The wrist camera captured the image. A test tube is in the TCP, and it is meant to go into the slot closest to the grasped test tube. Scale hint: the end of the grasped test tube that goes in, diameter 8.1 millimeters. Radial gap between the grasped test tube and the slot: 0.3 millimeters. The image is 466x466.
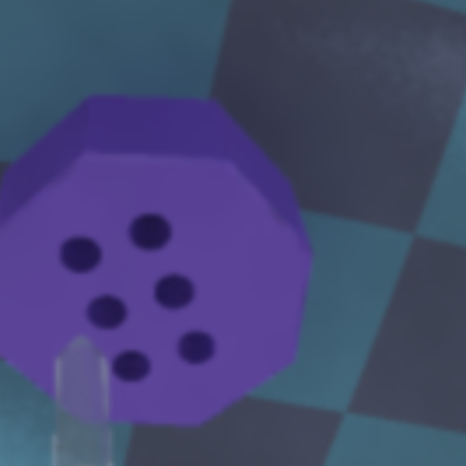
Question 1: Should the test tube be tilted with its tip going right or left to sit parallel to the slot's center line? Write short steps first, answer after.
Tip at x=80, y=340
30 mm back along its center line: x=82, y=455
If it were straight, that would be at x=72, y=455
The difference has a component of 9.9 px right
At about 6.88 px/mm, that's 9.9 / 6.88 = 1.4 mm
Its tail end leans asin(1.4 / 30) = 3° that way, so its tip points left
Answer: right

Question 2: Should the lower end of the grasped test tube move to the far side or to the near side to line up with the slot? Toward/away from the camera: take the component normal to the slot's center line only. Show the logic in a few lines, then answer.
Tip at x=80, y=340, slot at x=80, y=254
Gap along the axis ≈ 36.0 mm
Pushed straight in, it lands at x=87, y=241
Its miss has a component of 14.2 px to the near side
Scale that way ≈ 4.34 px/mm
Offset = 14.2 / 4.34 = 3.3 mm
Answer: far side
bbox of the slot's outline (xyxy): [58, 235, 102, 273]
